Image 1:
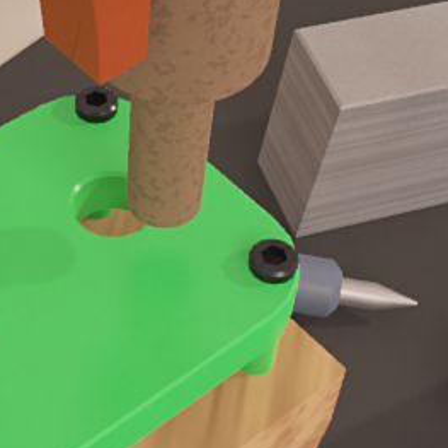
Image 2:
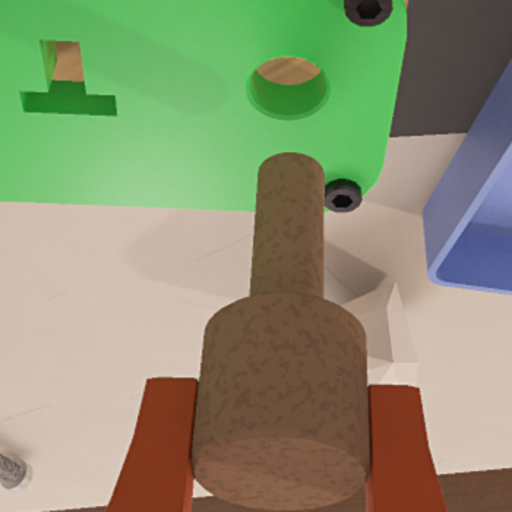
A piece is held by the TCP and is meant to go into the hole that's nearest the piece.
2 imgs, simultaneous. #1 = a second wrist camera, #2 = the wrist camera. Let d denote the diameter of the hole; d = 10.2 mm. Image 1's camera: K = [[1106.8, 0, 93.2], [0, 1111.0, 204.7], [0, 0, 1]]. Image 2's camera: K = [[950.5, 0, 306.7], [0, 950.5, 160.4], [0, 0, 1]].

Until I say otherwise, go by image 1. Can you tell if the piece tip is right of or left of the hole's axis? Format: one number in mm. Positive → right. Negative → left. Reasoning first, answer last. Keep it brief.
Leading end at [163, 198], hole at [113, 203]
Gap along the axis ≈ 7.5 mm
Pushed straight in, it lands at [161, 240]
Its miss has a component of 49.6 px right
Scale that way ≈ 8.09 px/mm
Offset = 49.6 / 8.09 = 6.1 mm
=> 6.1
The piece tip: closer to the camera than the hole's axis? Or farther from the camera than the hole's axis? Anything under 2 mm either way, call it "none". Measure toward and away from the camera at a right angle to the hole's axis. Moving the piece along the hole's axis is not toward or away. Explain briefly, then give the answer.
Image 1: leading end at [163, 198], hole at [113, 203]
Image 2: leading end at [291, 174], hole at [287, 89]
Let g be the gap along the axis, d the offset away from image 1's camera, and s the offset to the right in image 1
s ≈ 6.1 mm
In image 1 it looks 0.6 mm out along the axis: 0.66 g + 0.75 d - 0.02 s = 0.6
In image 2 it looks 11.2 mm out along the axis: 0.66 g - 0.55 d + 0.51 s = 11.2
Solving: g = 7.5 mm, d = -5.7 mm
=> closer
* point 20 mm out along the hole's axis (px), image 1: [114, 84]
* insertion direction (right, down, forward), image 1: [0.01, 0.66, 0.75]
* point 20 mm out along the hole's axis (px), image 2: [286, 202]
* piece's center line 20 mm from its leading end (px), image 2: [286, 302]
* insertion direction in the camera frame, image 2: [0.00, -0.71, 0.70]
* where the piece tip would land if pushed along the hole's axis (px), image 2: [291, 135]
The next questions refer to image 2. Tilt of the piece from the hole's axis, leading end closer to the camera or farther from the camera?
closer
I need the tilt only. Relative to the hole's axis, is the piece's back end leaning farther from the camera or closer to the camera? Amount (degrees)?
2° farther
